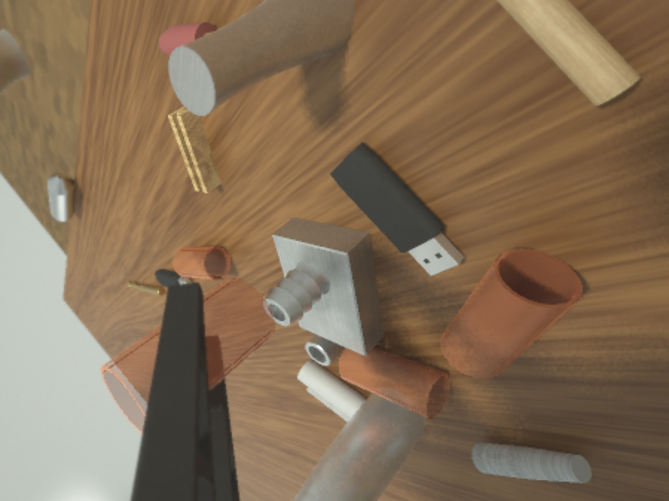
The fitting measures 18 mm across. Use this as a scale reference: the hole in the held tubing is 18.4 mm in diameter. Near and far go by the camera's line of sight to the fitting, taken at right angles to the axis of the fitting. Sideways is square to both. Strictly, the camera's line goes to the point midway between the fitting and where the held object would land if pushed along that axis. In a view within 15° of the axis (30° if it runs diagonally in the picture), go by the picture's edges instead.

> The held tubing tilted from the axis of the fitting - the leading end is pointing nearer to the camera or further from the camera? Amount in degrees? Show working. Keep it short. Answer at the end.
If it were straight, the held tubing would be seen about 66° from end-on
It's seen about 58° from end-on
Its tail end leans 66 - 58 = 8° nearer to the camera, so its leading end points further from the camera
So: further, 8°
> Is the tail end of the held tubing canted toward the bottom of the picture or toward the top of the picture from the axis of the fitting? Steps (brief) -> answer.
Leading end at [247, 308]
30 mm back along its center line: [166, 371]
If it were straight, that would be at [169, 381]
The difference has a component of 8.0 px toward the top of the picture
At about 3.98 px/mm, that's 8.0 / 3.98 = 2.0 mm
Its tail end leans asin(2.0 / 30) = 4° that way, so its leading end points toward the bottom of the picture
So: up
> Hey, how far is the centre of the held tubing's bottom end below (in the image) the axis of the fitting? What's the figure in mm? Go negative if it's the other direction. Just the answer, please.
-7.5
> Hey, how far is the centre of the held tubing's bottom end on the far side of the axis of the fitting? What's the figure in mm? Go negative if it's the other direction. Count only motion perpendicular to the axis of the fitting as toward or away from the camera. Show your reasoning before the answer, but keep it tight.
Leading end at [247, 308], fitting at [276, 312]
Gap along the axis ≈ 28.4 mm
Pushed straight on, it lands at [308, 253]
Its miss has a component of 63.1 px nearer to the camera
Scale that way ≈ 1.42 px/mm
Offset = 63.1 / 1.42 = 44.4 mm
So: -44.4
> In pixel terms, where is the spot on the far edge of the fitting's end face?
[270, 317]
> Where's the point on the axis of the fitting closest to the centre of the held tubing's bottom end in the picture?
[228, 358]
